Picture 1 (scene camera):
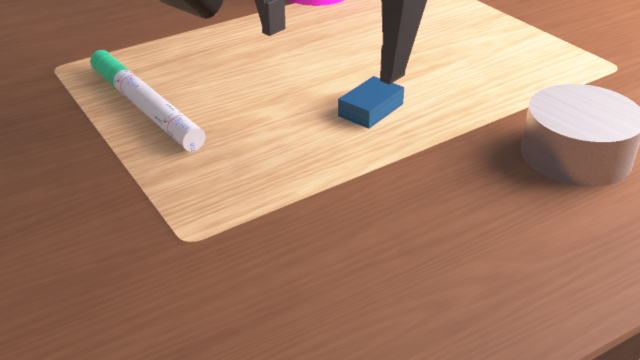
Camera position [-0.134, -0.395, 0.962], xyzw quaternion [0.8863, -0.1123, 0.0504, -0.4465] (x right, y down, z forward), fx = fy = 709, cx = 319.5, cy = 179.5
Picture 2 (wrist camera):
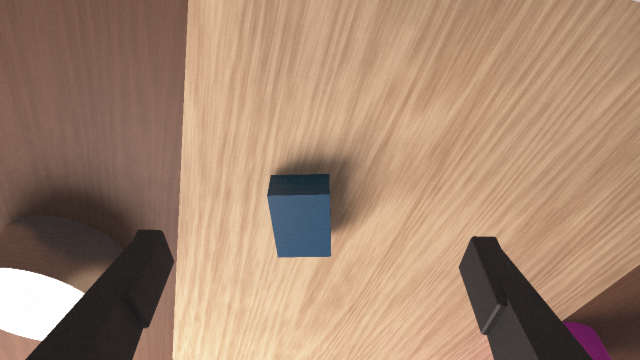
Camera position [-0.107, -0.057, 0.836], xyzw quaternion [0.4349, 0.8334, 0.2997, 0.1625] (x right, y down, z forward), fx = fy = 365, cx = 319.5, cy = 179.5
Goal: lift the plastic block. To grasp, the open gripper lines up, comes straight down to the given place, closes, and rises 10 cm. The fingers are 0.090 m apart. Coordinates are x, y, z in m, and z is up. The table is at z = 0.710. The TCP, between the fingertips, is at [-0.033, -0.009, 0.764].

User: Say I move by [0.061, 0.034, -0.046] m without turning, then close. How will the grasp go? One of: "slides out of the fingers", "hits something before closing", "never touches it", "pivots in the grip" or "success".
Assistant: never touches it

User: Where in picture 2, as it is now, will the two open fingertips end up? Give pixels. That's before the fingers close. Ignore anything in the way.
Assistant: [219, 264] and [391, 268]

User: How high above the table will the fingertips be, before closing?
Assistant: 0.008 m

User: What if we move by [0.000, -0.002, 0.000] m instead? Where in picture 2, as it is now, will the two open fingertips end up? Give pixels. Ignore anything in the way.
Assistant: [163, 243] and [459, 249]

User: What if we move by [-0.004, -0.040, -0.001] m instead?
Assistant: [26, 177] and [369, 184]

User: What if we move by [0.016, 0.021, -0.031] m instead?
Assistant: [229, 227] and [446, 232]

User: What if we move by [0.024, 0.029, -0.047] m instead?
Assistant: [245, 218] and [436, 222]

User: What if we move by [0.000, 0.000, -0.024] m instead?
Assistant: [191, 193] and [444, 198]

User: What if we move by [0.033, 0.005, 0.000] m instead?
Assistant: [152, 300] and [403, 305]
